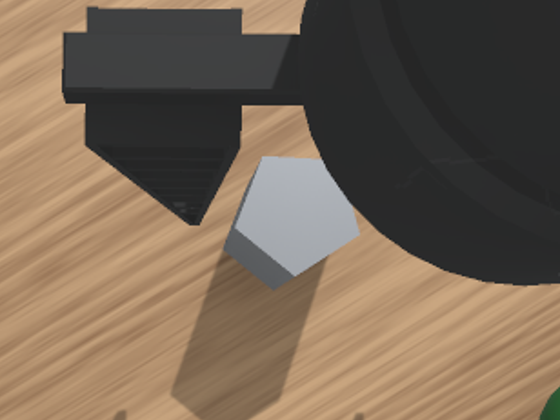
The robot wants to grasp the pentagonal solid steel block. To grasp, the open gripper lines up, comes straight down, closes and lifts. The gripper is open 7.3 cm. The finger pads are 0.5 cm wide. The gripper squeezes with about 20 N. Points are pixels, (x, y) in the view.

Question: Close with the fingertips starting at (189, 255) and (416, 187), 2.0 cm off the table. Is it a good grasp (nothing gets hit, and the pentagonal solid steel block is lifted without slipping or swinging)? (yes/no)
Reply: yes
